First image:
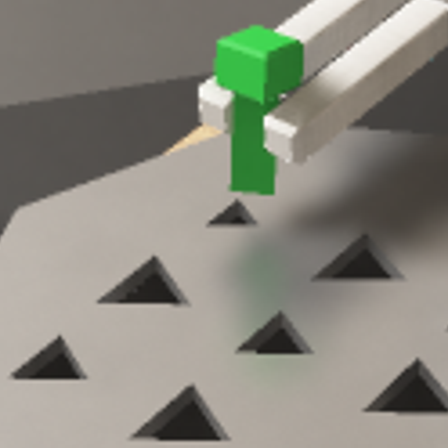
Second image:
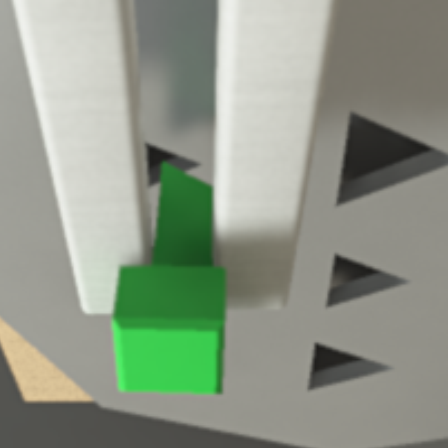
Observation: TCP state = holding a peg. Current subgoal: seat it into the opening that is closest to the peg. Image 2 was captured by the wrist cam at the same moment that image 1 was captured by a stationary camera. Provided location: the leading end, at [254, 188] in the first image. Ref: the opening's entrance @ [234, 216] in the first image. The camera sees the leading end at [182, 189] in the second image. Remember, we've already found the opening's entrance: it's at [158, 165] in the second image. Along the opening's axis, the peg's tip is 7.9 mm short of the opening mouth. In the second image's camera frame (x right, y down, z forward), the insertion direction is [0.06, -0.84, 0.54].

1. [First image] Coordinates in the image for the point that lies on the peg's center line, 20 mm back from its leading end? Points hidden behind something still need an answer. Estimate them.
[257, 108]
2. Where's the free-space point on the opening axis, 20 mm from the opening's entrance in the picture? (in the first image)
[227, 144]
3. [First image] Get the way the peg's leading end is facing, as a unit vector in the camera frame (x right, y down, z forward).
[-0.08, 0.84, 0.54]
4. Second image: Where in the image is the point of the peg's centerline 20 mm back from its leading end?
[175, 274]
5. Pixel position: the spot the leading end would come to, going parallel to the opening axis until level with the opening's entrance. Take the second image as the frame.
[184, 152]
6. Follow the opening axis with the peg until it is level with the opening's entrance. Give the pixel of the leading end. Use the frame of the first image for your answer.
[256, 216]
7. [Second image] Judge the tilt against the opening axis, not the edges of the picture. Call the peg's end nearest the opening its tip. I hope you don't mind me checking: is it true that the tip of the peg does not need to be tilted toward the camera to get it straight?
No
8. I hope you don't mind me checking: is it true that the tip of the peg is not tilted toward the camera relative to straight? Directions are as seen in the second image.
Yes
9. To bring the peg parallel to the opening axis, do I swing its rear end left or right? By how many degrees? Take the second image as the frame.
1.2° right
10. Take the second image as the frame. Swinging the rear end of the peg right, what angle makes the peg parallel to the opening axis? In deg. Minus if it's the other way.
1.2
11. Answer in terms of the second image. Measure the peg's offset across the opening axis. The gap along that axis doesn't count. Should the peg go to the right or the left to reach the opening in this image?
The left
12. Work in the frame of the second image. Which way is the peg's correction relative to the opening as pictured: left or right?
Left
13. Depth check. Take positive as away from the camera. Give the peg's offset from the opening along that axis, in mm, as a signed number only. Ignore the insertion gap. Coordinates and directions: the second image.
-3
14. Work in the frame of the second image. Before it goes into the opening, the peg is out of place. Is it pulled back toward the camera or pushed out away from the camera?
Pulled back
